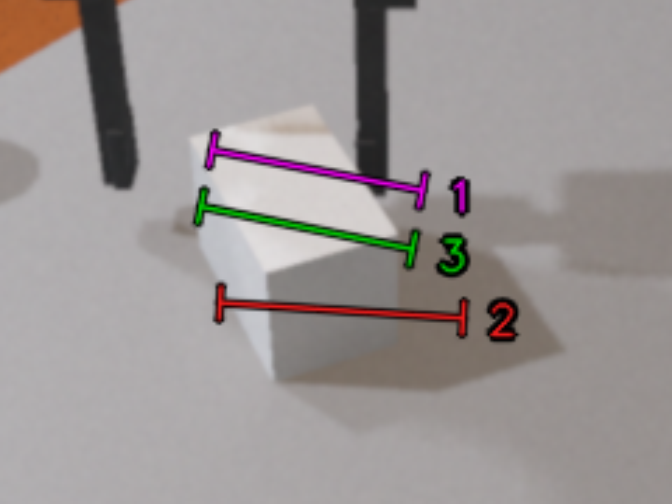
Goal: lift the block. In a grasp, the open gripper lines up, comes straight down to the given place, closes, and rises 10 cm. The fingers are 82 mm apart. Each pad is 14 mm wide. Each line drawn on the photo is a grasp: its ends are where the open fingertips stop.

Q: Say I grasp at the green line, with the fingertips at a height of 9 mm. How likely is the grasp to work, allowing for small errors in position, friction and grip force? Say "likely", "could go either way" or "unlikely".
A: unlikely
